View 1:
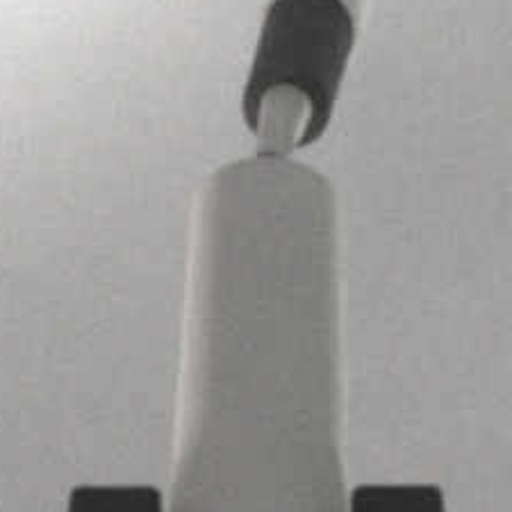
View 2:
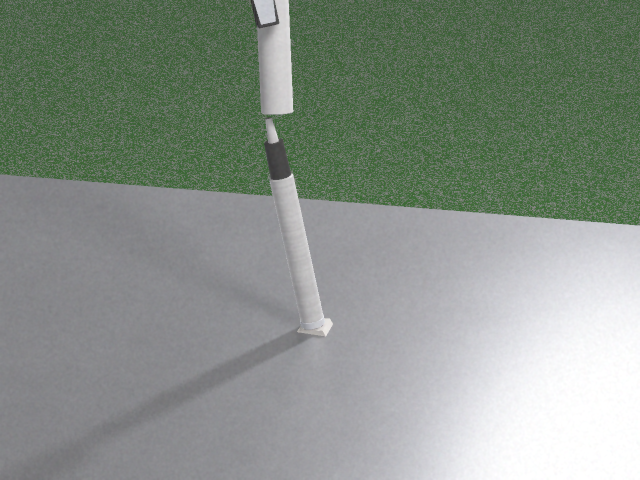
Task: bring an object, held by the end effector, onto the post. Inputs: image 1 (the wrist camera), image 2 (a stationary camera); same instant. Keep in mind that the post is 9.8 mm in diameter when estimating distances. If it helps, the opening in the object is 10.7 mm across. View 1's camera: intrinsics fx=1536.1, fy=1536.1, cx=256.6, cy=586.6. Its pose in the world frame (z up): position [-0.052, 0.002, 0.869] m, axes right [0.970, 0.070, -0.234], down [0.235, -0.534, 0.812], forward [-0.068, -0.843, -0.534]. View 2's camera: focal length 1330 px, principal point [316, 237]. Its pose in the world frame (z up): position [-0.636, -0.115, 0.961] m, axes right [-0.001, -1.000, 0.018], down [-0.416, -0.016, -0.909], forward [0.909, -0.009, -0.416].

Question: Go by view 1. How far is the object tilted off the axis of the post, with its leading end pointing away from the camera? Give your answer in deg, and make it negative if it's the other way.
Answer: -8
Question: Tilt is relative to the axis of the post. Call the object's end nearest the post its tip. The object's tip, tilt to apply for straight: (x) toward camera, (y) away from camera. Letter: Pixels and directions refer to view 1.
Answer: y
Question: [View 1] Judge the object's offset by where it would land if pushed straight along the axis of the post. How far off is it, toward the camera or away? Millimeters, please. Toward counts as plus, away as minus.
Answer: -4.3 mm
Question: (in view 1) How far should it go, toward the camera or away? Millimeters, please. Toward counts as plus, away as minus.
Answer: +4.3 mm
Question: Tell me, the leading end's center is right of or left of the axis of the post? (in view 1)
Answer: Right
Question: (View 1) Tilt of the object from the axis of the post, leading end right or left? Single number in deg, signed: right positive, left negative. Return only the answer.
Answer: -10
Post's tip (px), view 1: [269, 165]
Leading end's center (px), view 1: [267, 216]
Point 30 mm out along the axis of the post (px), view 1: [212, 355]
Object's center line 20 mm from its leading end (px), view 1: [263, 371]
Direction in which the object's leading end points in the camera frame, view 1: [0.02, -0.81, 0.58]
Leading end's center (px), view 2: [277, 112]
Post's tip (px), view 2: [268, 118]
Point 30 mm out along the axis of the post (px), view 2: [254, 53]
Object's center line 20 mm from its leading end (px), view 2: [275, 68]
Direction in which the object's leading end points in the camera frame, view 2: [0.04, 0.97, 0.22]
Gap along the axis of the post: 1.6 mm
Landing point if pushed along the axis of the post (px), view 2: [277, 115]
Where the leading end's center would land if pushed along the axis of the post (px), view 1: [270, 207]
